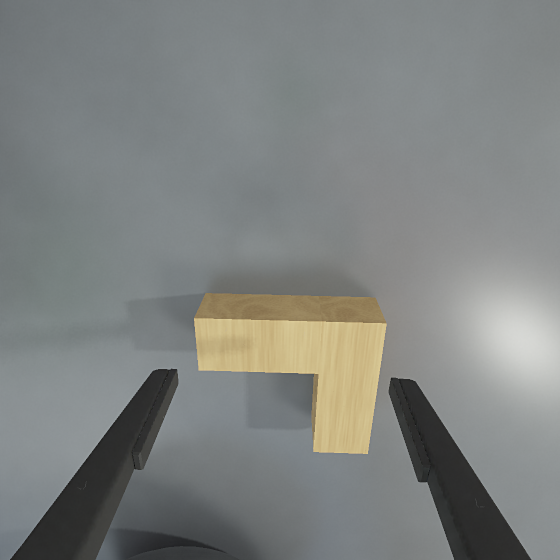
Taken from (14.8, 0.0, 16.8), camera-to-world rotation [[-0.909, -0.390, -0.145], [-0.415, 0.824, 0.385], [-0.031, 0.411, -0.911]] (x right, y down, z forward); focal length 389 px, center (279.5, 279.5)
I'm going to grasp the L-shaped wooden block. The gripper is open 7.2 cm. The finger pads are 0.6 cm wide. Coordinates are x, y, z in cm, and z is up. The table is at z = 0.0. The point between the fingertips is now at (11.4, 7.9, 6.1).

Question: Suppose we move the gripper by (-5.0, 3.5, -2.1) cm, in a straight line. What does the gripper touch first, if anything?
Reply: Nothing

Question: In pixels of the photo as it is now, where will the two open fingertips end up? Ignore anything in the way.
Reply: (272, 442) and (435, 449)
